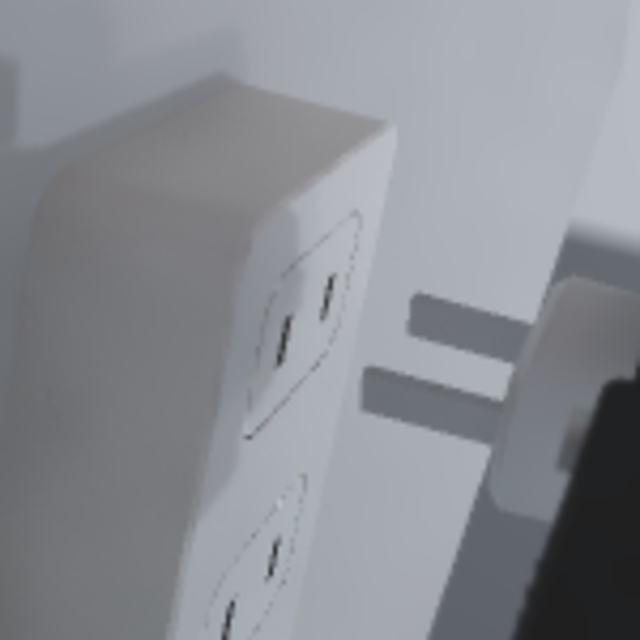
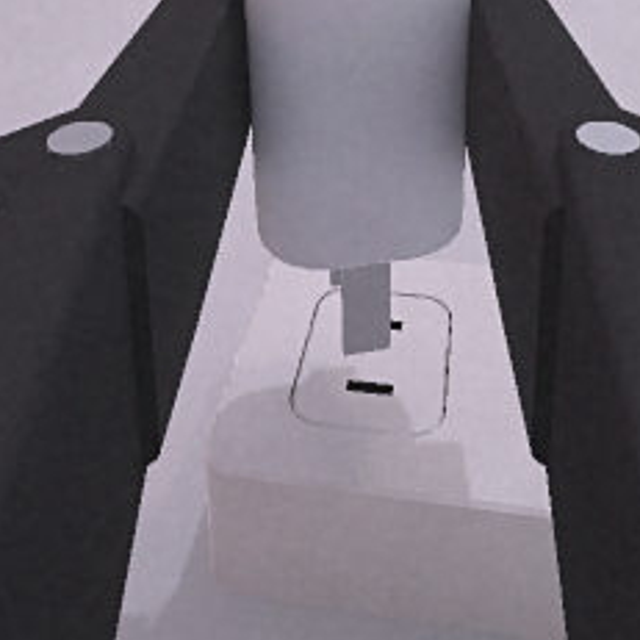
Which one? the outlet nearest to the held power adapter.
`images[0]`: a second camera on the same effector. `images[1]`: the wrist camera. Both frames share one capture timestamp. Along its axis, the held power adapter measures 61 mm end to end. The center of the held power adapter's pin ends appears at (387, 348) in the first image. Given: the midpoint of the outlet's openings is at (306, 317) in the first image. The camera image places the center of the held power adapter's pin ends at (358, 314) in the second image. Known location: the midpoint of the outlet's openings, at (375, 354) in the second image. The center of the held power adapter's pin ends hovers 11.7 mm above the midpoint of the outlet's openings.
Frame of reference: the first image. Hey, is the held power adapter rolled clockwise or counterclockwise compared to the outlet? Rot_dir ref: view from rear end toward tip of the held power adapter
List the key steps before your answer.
Across its tip, its midline runs from (359, 391) to (412, 309)
Matched to the outlet, that would run from (361, 376) to (410, 323)
So it's rolled about 18° counterclockwise
So: Counterclockwise

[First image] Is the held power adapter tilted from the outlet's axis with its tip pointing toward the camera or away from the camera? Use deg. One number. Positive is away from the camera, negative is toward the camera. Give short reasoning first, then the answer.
If it were straight, the held power adapter would be seen about 78° from end-on
It's seen about 76° from end-on
Its rear end leans 78 - 76 = 2° toward the camera, so its tip points away from the camera
So: +2

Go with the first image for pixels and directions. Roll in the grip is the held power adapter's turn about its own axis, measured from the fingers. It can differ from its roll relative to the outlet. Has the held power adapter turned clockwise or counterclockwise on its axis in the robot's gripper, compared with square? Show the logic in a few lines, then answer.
Across its tip, its midline runs from (359, 391) to (412, 309)
Square in the fingers, that would run from (360, 383) to (411, 316)
So it's rolled about 10° counterclockwise
So: Counterclockwise

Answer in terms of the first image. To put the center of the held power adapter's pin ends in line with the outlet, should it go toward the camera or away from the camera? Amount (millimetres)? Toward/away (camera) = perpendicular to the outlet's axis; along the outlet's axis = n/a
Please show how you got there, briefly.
The first image: tip at (387, 348), outlet at (306, 317)
The second image: tip at (358, 314), outlet at (375, 354)
Let g be the gap along the axis, d the offset away from the first image's camera, and s the offset downward in the first image
s ≈ 1.4 mm
In the first image it looks 9.8 mm out along the axis: 0.96 g + 0.27 d = 9.8
In the second image it looks -2.5 mm across the axis (right is positive): 0.61 d + 0.79 s = -2.5
Solving: g = 11.9 mm, d = -5.9 mm
So: Away, 5.9 mm

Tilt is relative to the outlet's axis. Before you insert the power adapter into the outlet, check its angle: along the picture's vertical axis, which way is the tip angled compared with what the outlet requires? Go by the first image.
Up

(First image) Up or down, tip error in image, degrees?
Up 2°
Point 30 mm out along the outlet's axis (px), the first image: (542, 373)
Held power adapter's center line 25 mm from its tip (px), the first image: (586, 403)
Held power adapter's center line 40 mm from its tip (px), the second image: (356, 64)
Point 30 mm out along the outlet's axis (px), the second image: (375, 179)
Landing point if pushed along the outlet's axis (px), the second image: (358, 382)
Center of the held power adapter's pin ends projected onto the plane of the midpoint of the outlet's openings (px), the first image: (289, 325)
